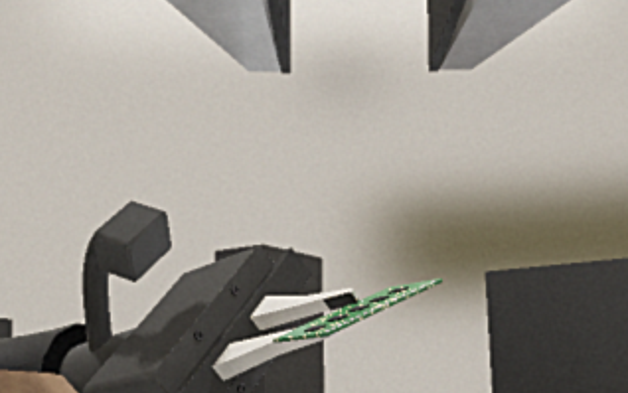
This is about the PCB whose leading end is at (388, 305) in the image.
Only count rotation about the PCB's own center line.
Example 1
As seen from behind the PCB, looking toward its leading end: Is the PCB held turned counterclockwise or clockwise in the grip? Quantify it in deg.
24 degrees counterclockwise

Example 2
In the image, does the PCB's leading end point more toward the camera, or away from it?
Toward
